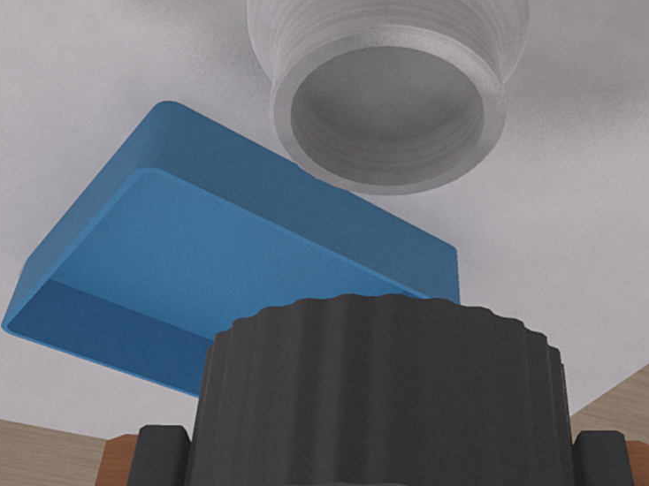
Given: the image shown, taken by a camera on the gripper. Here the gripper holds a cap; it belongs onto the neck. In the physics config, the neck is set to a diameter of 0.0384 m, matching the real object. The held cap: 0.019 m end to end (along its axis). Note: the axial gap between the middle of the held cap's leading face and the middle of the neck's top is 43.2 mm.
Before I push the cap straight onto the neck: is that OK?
No. Swing the cap's back end 7° toward the camera, pivoting on its leading end. Move the cap 2 mm toward the camera. Then push it straight on.
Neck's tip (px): (387,122)
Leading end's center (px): (384,372)
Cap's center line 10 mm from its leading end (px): (382,454)
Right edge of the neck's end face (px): (500,123)
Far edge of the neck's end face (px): (386,195)
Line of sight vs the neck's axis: 44°
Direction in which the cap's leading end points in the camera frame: [0.03, -0.80, 0.60]
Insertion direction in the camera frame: [0.01, -0.72, 0.69]
